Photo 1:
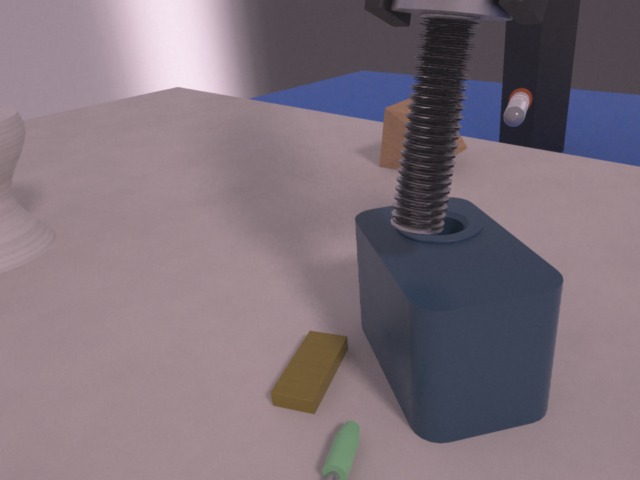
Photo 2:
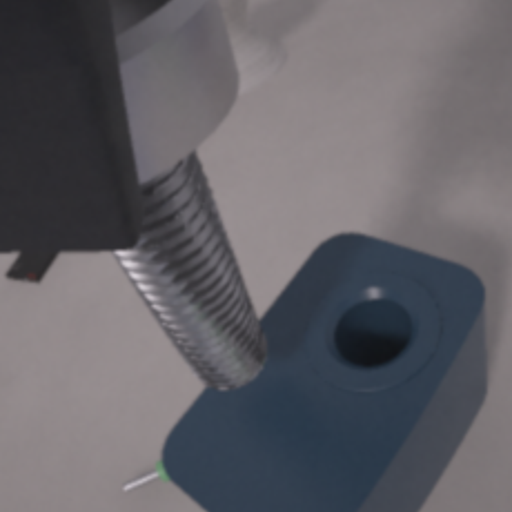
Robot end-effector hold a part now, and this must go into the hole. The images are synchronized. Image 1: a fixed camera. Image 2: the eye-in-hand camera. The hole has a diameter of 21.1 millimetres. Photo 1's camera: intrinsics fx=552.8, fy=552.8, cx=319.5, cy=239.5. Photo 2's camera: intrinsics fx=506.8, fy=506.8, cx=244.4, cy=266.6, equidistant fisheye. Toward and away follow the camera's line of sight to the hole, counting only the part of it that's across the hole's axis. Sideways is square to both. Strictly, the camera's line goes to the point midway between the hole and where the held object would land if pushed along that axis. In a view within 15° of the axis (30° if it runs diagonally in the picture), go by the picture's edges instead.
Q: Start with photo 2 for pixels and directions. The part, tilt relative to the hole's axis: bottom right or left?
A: left
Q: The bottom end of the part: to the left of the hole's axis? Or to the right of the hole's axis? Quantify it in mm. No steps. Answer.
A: 34.0 mm left
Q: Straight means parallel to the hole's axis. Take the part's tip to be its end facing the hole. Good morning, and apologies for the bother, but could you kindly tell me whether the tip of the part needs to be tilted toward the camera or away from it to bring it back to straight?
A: Toward
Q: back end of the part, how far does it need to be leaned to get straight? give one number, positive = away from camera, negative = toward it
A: +8°
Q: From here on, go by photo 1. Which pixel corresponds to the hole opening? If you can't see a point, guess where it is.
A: [438, 222]
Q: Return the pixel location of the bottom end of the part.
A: [416, 226]
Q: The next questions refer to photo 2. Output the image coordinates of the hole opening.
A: [371, 327]
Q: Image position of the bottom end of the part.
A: [228, 355]
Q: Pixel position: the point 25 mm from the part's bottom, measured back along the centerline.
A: [199, 298]
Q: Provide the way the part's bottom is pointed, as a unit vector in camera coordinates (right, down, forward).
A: [0.21, 0.60, 0.77]
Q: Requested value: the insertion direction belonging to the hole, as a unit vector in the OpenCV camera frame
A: [0.39, 0.62, 0.68]
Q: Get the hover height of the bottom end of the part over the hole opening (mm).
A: 13.7
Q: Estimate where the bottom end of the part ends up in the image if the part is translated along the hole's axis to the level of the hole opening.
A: [250, 380]
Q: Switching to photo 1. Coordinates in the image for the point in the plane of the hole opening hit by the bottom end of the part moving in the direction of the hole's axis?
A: [416, 259]
